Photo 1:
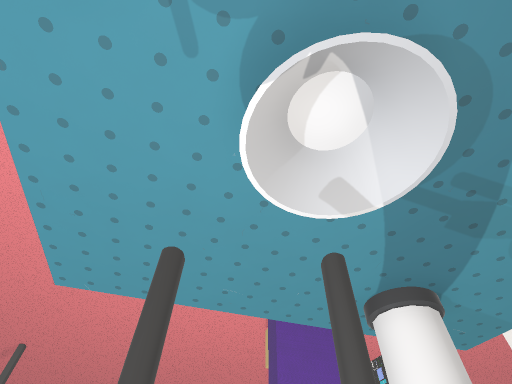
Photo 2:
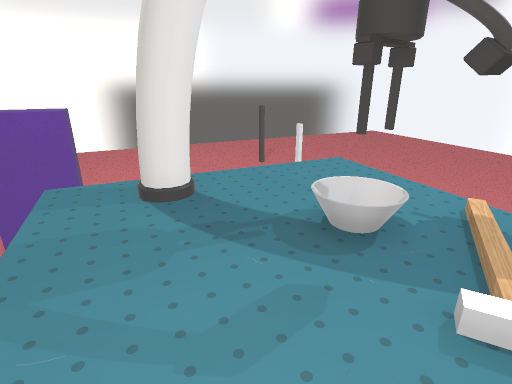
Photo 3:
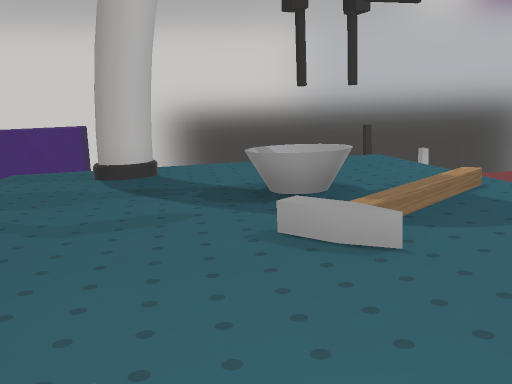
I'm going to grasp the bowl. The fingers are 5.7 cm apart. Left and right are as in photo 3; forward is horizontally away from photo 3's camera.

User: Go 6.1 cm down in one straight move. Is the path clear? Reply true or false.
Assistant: true
